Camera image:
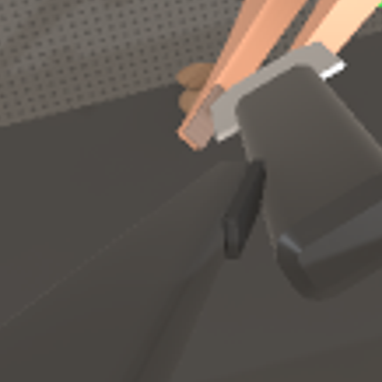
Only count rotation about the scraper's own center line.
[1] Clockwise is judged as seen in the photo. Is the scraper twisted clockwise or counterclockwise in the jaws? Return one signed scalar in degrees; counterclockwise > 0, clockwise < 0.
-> 29
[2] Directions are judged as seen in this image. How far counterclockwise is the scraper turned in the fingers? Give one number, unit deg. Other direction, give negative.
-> 29
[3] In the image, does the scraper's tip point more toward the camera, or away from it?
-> Away
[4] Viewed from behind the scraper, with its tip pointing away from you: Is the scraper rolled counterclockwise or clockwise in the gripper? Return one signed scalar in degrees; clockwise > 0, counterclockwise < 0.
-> -29
